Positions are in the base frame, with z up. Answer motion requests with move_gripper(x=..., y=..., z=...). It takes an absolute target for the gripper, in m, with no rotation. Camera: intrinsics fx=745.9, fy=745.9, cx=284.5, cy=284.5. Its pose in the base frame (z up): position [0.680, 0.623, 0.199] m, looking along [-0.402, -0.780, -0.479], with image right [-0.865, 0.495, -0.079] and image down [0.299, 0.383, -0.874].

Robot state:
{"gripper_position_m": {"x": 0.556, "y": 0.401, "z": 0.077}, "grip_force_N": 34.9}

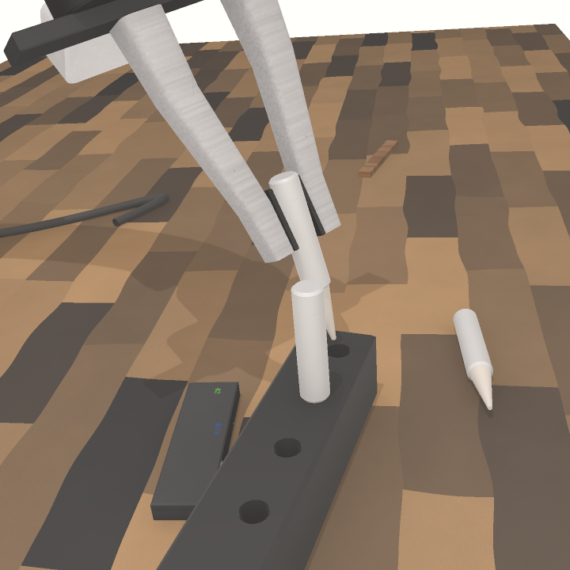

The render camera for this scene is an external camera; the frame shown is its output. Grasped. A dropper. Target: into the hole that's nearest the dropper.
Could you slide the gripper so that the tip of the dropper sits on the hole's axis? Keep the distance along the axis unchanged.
move_gripper(x=0.555, y=0.402, z=0.077)
